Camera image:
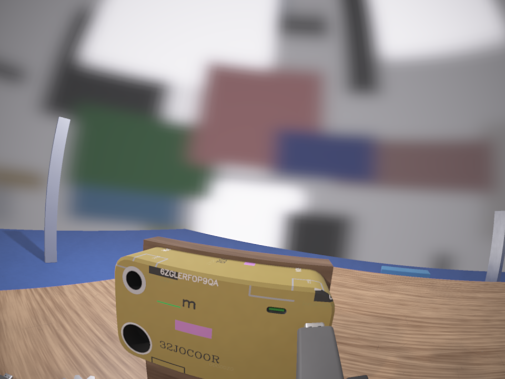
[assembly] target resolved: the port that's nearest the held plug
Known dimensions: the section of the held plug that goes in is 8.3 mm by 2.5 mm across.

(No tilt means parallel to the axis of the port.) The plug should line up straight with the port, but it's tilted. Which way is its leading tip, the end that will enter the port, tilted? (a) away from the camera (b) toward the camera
b

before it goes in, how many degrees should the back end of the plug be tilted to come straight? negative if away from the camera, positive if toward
+6°

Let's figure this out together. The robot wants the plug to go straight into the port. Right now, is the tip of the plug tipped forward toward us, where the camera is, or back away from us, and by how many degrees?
Forward toward us, 6 degrees.

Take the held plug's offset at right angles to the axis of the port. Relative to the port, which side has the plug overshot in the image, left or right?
Right

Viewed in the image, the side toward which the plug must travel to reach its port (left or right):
Left

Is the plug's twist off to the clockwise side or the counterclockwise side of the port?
counterclockwise

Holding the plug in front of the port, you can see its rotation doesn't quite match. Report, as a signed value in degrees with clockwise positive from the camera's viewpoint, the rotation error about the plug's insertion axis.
-9 degrees

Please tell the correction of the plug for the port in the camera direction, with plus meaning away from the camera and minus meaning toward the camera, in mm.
-3.7 mm

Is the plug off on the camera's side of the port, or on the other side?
the other side
